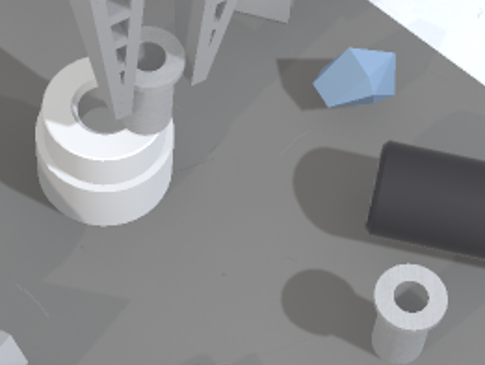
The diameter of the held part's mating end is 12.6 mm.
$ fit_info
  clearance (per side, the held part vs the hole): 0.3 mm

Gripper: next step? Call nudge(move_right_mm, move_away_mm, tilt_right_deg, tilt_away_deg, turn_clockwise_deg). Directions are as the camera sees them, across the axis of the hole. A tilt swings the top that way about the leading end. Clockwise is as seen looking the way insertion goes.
nudge(-9.8, 2.0, 0, -1, 0)
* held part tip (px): [145, 113]
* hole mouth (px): [104, 105]
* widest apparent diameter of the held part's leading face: 52 px
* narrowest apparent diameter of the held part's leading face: 44 px
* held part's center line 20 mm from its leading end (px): [147, 66]
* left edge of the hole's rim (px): [77, 105]
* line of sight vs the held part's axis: 32.7 degrees
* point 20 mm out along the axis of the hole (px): [104, 59]
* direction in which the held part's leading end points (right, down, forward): [-0.05, 0.52, 0.85]
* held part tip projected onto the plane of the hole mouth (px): [145, 113]
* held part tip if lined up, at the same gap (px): [104, 105]
